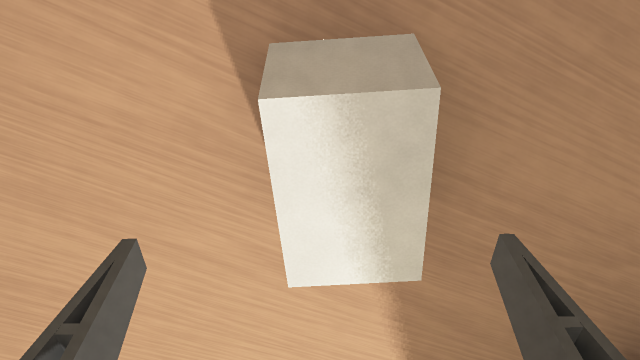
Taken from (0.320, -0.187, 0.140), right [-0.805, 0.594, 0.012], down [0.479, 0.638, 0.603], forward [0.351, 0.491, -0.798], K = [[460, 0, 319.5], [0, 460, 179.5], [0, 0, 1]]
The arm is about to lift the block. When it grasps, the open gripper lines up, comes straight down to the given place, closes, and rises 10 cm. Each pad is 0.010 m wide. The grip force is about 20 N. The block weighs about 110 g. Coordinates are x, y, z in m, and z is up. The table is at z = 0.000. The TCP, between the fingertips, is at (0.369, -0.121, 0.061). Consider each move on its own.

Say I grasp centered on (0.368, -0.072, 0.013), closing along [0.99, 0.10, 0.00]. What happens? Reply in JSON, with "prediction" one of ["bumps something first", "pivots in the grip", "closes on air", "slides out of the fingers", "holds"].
{"prediction": "slides out of the fingers"}

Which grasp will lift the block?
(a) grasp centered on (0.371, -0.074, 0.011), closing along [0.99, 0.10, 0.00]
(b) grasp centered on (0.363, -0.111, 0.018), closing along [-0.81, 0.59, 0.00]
(b)

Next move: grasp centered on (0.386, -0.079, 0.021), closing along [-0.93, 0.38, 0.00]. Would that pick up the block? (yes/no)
no

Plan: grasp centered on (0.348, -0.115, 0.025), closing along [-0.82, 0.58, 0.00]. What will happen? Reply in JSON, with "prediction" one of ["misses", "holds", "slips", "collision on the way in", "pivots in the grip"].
{"prediction": "holds"}

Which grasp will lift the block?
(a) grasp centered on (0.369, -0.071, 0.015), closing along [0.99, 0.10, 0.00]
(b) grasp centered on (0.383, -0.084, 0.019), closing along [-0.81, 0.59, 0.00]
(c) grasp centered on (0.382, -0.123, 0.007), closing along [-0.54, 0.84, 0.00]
(b)

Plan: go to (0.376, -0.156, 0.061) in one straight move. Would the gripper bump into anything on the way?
No.
